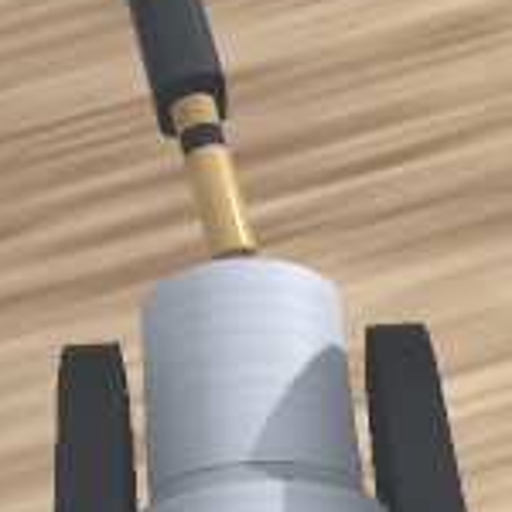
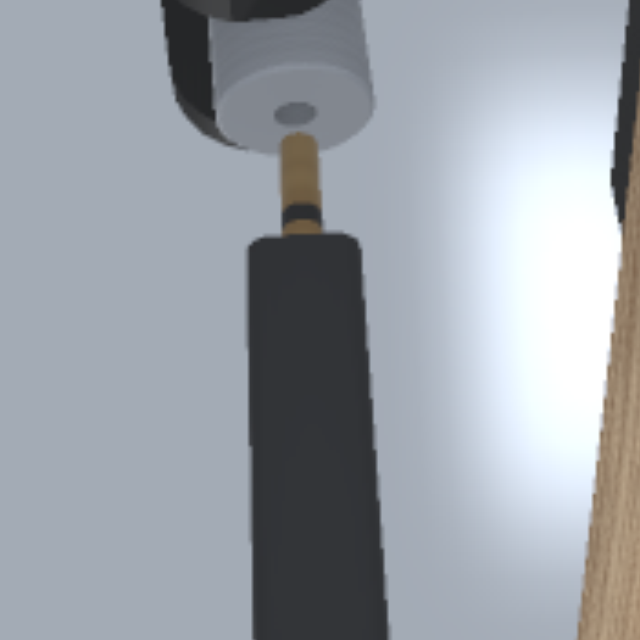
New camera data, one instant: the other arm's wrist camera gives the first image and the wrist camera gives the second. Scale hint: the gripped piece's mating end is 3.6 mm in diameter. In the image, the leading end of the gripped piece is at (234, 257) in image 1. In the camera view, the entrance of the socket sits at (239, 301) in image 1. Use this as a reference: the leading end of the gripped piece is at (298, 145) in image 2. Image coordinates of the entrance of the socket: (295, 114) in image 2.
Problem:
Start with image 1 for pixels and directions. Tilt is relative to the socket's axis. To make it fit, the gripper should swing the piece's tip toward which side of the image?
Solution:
Left

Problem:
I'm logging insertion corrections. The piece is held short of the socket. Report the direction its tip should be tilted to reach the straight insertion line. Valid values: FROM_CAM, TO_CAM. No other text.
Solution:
TO_CAM

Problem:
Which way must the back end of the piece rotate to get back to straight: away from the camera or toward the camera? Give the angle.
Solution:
Away from the camera, 3°
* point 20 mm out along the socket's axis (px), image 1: (218, 69)
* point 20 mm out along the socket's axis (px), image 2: (316, 306)
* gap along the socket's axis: 3 mm
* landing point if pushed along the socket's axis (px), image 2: (295, 114)
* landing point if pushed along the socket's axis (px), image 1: (238, 301)

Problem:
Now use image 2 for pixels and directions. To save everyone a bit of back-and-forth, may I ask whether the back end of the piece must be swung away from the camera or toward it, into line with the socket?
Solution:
Away
